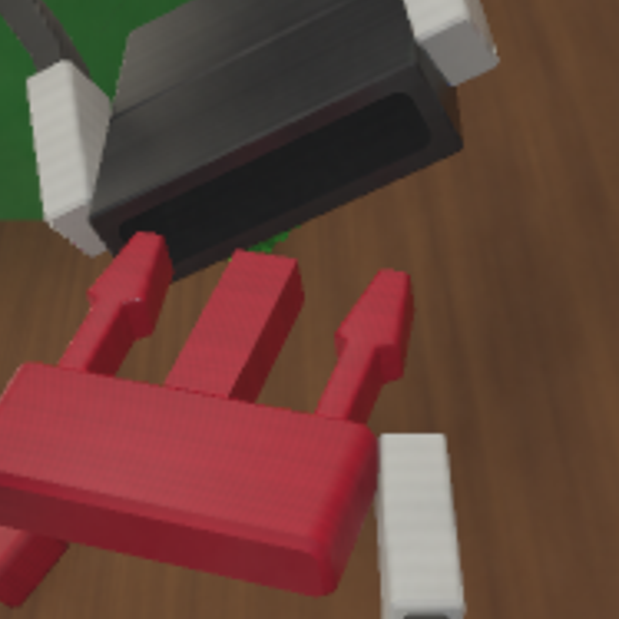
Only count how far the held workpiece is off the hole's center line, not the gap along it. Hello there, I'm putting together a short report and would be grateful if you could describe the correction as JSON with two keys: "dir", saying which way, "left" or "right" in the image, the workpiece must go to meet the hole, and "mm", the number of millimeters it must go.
{"dir": "left", "mm": 1}

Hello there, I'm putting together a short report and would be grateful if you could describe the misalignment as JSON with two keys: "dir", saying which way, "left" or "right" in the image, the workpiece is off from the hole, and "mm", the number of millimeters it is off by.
{"dir": "right", "mm": 1}

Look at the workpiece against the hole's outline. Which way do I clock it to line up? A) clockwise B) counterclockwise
B

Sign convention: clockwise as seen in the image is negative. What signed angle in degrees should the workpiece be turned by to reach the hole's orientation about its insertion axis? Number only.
23

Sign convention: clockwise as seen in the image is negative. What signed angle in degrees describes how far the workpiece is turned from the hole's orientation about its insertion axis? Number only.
-23

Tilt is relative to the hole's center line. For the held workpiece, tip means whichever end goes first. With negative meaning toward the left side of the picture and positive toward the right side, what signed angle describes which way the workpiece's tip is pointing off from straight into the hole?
+18°

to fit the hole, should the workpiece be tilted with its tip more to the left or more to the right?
left

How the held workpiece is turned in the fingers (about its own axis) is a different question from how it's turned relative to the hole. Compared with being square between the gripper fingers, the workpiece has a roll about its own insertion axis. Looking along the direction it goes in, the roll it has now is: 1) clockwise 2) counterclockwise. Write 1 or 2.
2

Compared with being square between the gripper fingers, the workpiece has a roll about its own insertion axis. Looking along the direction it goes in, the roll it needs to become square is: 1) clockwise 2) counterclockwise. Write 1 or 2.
1

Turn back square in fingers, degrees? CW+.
+9°

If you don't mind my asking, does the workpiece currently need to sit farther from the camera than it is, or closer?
closer

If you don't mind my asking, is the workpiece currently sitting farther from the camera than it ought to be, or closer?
farther

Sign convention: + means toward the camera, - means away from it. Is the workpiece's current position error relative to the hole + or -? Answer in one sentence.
The error is -.

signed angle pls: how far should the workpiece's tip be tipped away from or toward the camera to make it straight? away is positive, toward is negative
+14°

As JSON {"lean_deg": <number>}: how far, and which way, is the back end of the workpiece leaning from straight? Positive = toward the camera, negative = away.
{"lean_deg": -14}

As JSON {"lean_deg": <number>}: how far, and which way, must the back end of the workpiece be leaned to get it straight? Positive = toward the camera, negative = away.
{"lean_deg": 14}
